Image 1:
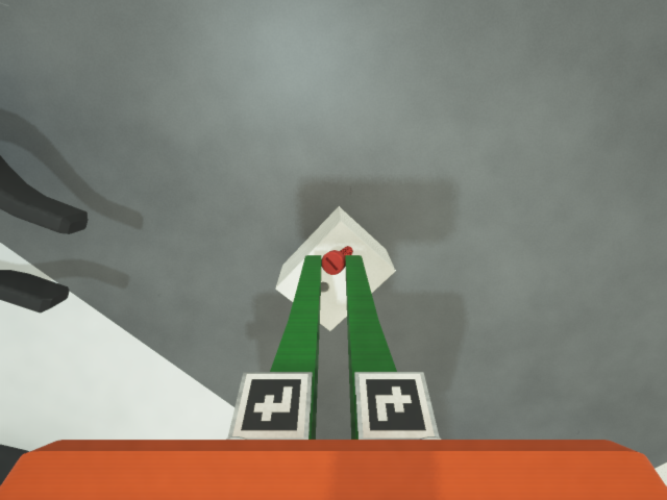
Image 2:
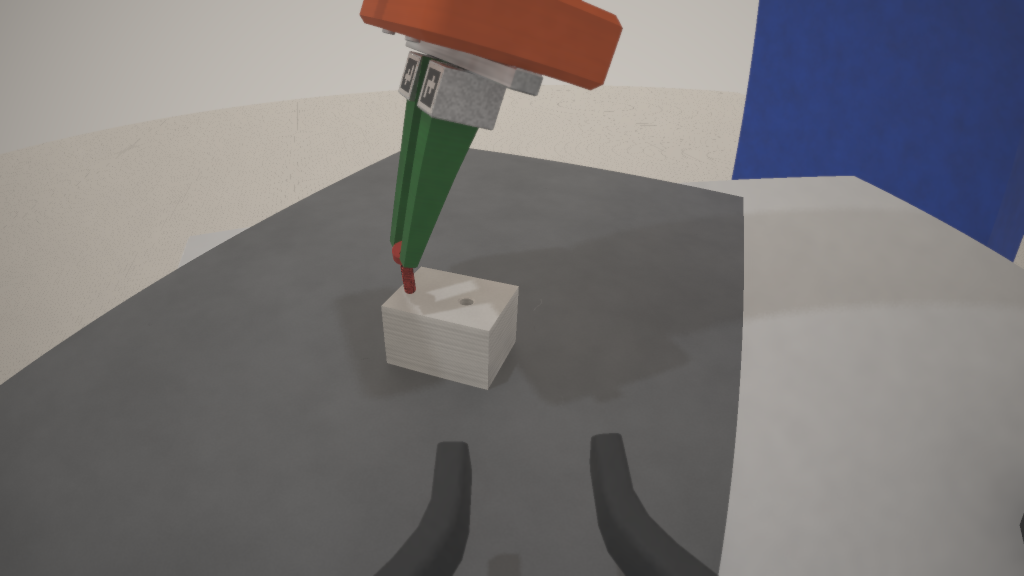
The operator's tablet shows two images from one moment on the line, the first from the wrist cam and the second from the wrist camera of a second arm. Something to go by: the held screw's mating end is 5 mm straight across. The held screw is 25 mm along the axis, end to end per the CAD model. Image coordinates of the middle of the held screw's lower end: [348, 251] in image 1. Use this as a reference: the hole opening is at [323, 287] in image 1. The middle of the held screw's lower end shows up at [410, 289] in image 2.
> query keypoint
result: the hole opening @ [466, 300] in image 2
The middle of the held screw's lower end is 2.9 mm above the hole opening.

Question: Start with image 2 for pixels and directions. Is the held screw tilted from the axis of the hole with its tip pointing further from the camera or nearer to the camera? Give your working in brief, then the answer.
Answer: Tip at [410, 289]
10 mm back along its center line: [407, 274]
If it were straight, that would be at [409, 268]
The difference has a component of 4.1 px nearer to the camera
At about 1.18 px/mm, that's 4.1 / 1.18 = 3.5 mm
Its tail end leans asin(3.5 / 10) = 20° that way, so its tip points further from the camera
So: further
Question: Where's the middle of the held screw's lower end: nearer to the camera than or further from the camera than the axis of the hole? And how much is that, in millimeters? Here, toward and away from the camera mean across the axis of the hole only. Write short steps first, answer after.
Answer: Image 2: tip at [410, 289], hole at [466, 300]
Image 1: tip at [348, 251], hole at [323, 287]
Let g be the gap along the axis, d the offset away from image 2's camera, and s the offset to the right in image 2
s ≈ -23.2 mm
In image 2 it looks 4.5 mm out along the axis: 0.85 g + 0.52 d + 0.03 s = 4.5
In image 1 it looks 11.2 mm across the axis (right is positive): 0.96 d - 0.27 s = 11.2
Solving: g = 3.0 mm, d = 5.1 mm
So: 5.1 mm further
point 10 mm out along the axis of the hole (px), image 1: [323, 297]
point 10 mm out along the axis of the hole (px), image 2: [466, 279]
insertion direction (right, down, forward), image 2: [-0.04, 0.87, 0.50]
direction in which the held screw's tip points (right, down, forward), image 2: [-0.04, 0.64, 0.77]
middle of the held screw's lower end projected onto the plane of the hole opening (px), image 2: [410, 295]
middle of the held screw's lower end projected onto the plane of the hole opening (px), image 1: [347, 248]
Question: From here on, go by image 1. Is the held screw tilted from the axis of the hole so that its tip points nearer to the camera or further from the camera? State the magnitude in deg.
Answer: 10° further
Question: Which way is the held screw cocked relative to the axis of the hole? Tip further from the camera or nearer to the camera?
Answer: further
